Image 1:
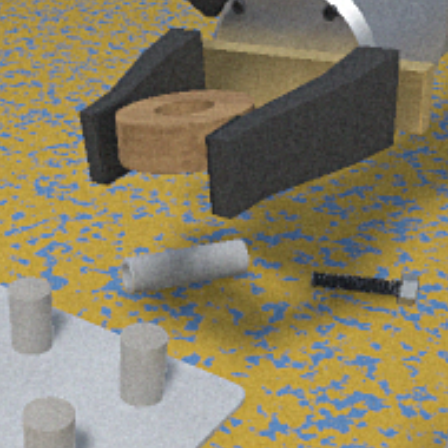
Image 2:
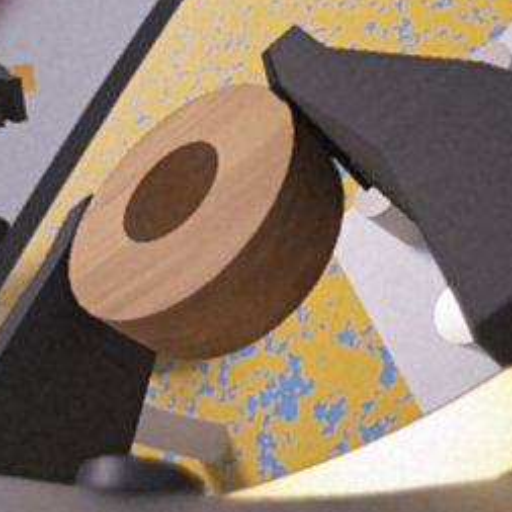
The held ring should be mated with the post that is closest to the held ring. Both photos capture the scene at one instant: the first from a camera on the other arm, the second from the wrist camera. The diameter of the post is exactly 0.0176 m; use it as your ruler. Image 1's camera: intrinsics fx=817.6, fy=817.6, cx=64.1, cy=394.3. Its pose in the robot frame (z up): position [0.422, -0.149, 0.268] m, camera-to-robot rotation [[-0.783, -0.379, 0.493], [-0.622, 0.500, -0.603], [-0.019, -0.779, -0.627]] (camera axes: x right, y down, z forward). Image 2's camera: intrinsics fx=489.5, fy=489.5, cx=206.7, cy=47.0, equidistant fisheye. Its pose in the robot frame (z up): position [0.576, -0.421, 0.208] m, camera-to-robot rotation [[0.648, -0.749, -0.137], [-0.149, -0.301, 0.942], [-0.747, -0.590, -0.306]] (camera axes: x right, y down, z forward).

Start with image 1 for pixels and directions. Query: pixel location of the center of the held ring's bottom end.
(186, 153)
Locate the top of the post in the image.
(144, 335)
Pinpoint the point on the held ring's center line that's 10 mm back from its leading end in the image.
(184, 120)
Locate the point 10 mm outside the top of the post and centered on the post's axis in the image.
(145, 313)
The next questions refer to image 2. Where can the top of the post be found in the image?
(466, 309)
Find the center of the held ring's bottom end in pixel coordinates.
(226, 239)
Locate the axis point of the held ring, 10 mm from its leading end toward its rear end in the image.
(185, 204)
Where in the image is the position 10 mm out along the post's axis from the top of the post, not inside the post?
(449, 299)
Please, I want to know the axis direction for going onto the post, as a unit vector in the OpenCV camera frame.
[0.75, 0.59, 0.31]
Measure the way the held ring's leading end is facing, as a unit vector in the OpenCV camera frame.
[0.62, 0.70, 0.35]
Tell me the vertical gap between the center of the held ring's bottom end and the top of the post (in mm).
71.6
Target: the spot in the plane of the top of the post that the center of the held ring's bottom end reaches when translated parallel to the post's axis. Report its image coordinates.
(439, 344)
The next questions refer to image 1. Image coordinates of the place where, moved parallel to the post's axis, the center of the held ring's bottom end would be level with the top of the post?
(172, 342)
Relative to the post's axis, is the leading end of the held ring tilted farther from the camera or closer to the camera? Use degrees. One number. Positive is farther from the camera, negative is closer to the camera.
-6
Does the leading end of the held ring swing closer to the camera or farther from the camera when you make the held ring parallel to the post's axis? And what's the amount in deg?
6 deg farther
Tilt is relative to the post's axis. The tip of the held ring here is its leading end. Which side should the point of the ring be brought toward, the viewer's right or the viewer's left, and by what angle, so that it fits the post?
The viewer's left, 8°
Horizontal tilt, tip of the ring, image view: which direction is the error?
Right
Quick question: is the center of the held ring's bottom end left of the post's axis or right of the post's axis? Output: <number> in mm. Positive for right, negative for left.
+10.3
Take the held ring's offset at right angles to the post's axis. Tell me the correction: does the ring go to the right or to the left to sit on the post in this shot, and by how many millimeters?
To the left, 10.3 millimeters
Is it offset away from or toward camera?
Toward
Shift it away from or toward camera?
Away
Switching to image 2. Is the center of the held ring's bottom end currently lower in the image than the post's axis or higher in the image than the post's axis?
Lower
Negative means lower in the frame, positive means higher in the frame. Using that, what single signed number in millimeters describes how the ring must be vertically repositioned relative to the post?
+4.9 mm
